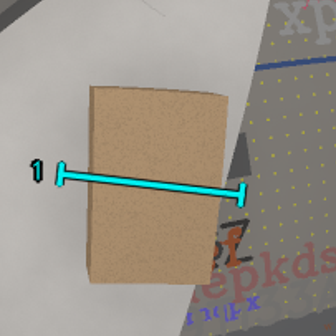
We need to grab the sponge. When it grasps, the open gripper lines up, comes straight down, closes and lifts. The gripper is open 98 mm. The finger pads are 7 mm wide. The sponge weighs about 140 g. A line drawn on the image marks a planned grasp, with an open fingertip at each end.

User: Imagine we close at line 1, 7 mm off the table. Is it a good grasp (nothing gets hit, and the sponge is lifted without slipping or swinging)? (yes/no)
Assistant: no
